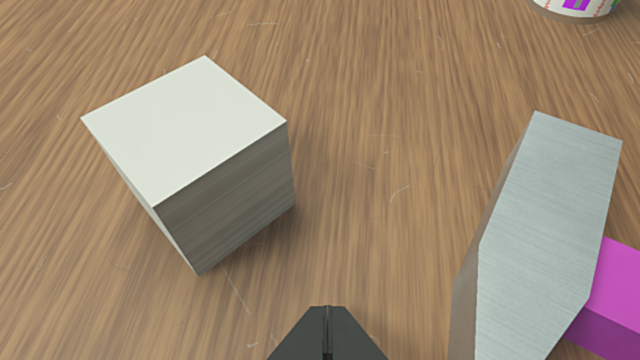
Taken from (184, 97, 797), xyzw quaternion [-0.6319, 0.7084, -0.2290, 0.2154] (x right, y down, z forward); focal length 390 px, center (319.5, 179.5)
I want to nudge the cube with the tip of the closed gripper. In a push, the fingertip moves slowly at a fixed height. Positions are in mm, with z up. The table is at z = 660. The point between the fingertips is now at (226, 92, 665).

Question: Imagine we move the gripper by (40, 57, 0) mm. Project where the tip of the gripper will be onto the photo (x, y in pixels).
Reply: (169, 225)

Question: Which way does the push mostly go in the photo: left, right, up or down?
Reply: left

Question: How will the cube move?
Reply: It slides, and turns clockwise by about 40° (seen from above).
